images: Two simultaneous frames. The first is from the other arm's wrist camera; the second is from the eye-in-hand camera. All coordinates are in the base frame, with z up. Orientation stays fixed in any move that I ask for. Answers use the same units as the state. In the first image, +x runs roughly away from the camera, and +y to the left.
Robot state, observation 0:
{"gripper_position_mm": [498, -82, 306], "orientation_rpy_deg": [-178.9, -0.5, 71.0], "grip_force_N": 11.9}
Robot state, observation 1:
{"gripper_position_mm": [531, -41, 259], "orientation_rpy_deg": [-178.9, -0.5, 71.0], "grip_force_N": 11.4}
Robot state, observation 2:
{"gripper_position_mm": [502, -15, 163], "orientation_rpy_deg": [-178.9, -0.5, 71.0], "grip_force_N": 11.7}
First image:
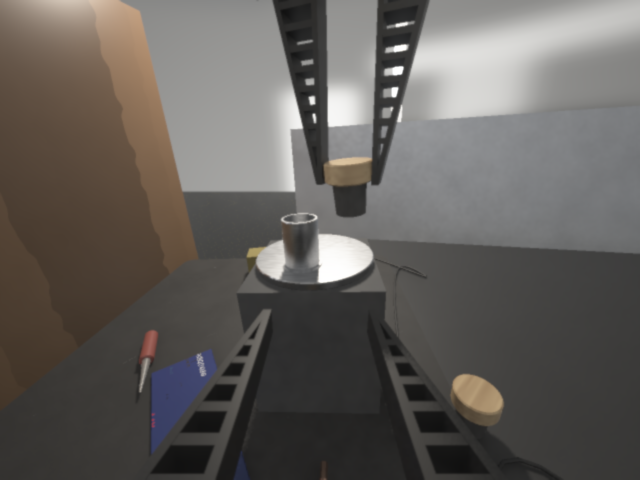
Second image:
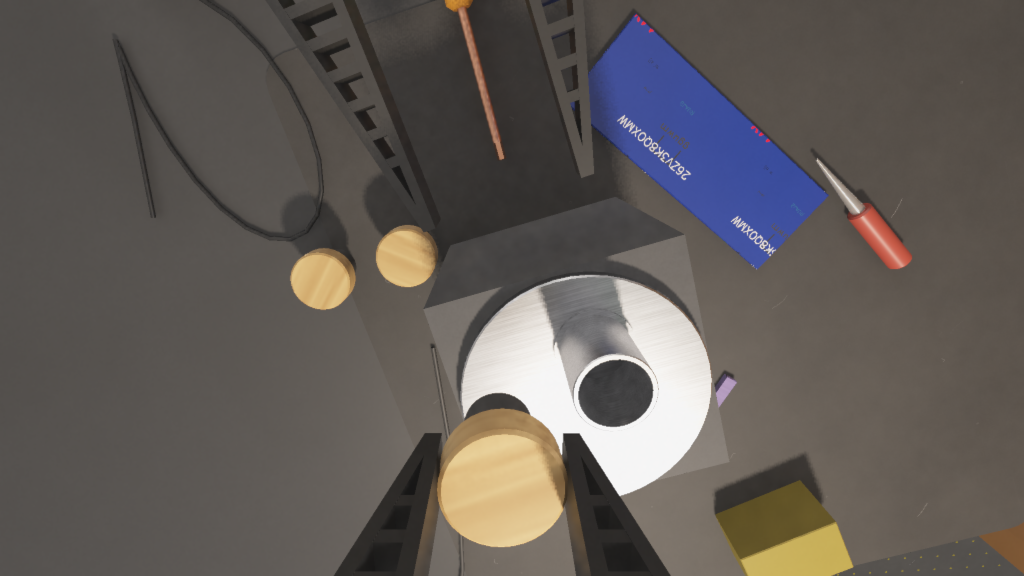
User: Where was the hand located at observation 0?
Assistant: [498, -82, 306]
